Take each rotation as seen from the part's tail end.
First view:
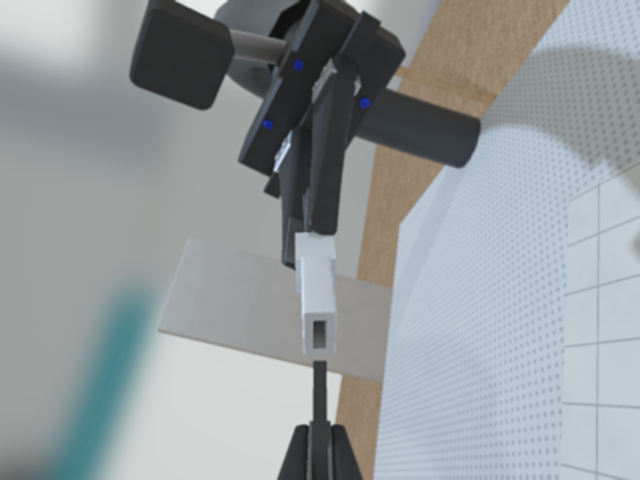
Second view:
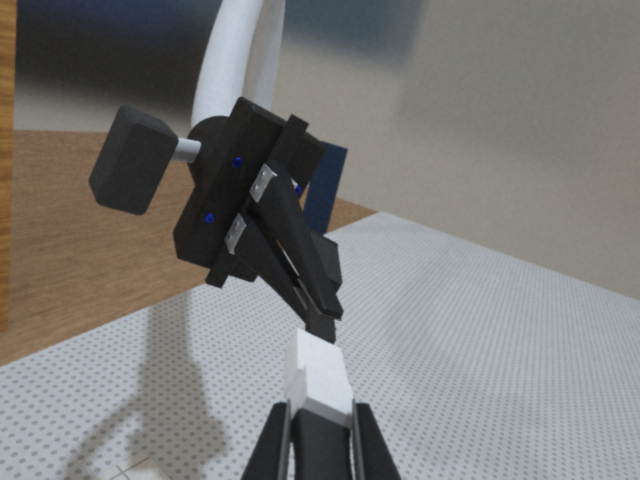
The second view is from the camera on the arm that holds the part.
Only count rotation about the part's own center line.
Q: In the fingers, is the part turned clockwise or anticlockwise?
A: Clockwise
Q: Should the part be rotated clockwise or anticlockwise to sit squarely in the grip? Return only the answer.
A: Anticlockwise
